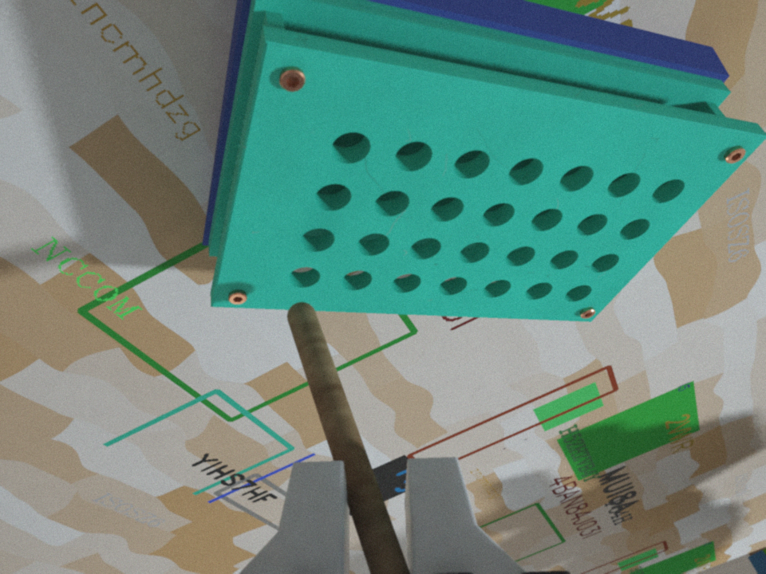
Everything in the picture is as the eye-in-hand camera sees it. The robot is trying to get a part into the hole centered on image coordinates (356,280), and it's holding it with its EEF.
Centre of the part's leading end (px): [297, 305]
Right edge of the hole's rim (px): [372, 278]
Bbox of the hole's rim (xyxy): [341, 270, 372, 290]
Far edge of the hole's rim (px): [357, 290]
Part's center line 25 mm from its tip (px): [329, 398]
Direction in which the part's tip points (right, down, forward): [-0.34, -0.76, 0.56]
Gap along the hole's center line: 7.2 mm
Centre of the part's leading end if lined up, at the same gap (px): [361, 304]
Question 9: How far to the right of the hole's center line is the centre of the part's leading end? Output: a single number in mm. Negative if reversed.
-14.6
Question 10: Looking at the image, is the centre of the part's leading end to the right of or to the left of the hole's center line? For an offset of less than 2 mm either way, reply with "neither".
Left
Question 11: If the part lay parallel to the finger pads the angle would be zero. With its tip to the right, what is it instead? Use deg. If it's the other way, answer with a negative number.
-17.8
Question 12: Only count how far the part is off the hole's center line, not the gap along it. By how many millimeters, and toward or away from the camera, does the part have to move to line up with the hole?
4.0 mm away from the camera.
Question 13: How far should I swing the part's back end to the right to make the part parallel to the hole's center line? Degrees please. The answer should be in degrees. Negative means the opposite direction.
-9.0
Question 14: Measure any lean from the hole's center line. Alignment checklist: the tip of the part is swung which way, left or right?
left
